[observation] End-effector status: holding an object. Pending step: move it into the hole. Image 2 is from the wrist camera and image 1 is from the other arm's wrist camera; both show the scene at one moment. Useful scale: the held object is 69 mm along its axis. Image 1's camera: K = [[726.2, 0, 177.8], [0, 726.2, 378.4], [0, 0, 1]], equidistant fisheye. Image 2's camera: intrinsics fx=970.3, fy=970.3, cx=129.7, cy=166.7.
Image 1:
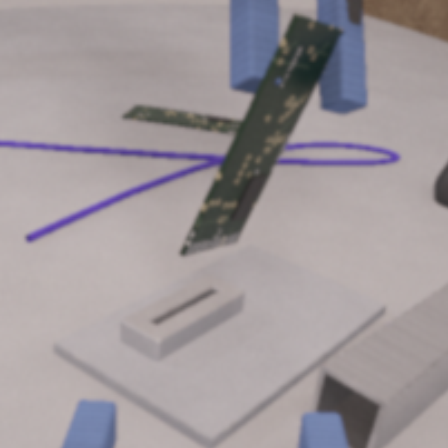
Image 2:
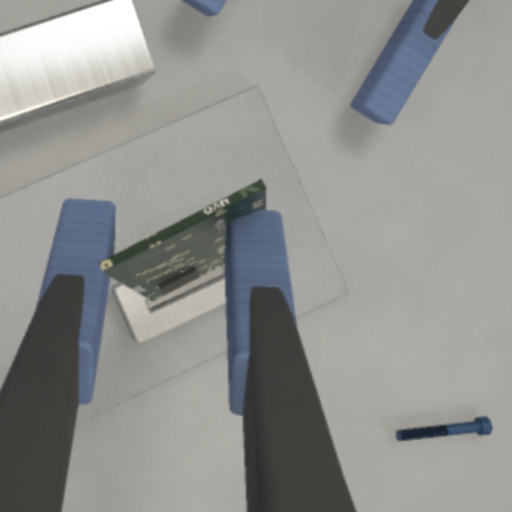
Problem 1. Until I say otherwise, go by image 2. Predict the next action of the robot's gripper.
Tilt the object's tail end 16° to the right and 8° toward the bottom of the picture, pivoting on its tip. Twist it 2° clockwise, as seen from its tail end. Move the object 3.5 mm to the right and 3.3 mm toward the bottom of the picture. Then guide it straight in.
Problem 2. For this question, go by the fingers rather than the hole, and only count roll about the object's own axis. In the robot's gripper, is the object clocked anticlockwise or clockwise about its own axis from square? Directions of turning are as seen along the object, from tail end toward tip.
anticlockwise
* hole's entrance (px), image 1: [186, 304]
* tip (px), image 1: [208, 248]
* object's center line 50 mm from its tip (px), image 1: [288, 87]
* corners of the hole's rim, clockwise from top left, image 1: [149, 320], [212, 286], [219, 289], [156, 324]
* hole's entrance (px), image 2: [203, 280]
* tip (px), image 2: [207, 269]
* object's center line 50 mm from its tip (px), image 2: [190, 241]
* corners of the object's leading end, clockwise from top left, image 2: [149, 295], [261, 237], [265, 244], [152, 301]
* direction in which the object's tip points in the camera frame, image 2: [0.13, 0.20, 0.97]
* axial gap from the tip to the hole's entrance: 19.4 mm
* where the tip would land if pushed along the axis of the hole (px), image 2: [188, 266]
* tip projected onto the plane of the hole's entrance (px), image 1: [201, 308]
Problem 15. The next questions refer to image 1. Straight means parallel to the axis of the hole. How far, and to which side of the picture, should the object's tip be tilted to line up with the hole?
18° to the right
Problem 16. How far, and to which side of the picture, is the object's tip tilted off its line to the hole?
18° to the left
